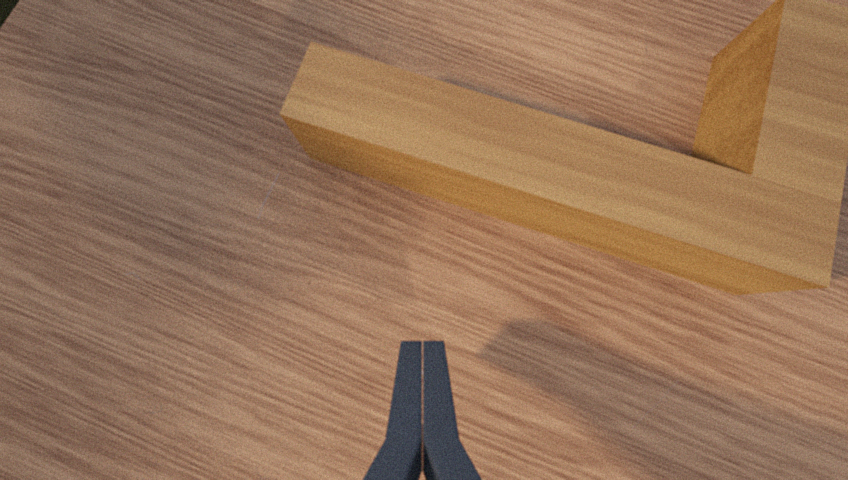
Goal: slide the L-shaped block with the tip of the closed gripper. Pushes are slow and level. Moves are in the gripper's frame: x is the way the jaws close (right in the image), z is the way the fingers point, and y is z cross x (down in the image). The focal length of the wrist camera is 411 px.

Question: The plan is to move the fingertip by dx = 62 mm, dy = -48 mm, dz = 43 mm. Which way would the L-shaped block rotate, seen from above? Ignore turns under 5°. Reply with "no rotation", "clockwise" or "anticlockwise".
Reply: no rotation

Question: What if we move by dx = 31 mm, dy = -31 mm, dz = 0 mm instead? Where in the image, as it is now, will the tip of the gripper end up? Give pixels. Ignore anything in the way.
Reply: (550, 266)
